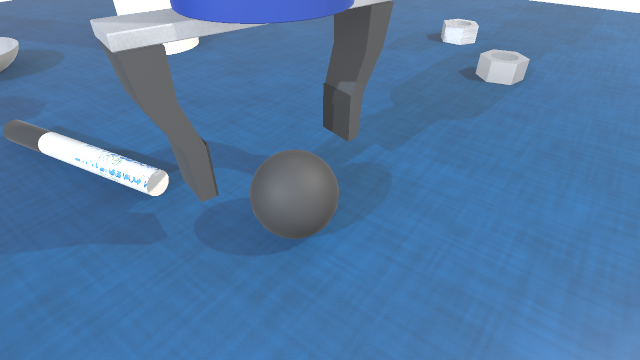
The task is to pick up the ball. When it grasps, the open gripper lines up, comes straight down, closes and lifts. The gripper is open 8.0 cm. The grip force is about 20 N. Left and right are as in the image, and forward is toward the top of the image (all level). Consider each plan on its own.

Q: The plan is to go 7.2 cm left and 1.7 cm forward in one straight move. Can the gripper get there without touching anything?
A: Yes

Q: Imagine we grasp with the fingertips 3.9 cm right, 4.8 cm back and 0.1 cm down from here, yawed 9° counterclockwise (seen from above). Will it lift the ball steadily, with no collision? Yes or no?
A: No

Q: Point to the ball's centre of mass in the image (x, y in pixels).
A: [294, 193]

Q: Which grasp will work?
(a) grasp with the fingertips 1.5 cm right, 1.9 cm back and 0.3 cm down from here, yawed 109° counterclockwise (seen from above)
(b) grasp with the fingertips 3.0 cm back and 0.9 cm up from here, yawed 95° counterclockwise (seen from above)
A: (a)

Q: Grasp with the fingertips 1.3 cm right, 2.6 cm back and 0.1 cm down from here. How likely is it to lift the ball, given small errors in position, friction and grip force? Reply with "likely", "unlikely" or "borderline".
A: borderline

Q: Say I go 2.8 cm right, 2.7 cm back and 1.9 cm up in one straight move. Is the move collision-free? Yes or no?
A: Yes

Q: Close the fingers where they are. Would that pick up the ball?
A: No

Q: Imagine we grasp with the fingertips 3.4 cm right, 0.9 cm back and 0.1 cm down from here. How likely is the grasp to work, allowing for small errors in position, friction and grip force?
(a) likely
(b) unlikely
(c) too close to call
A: b
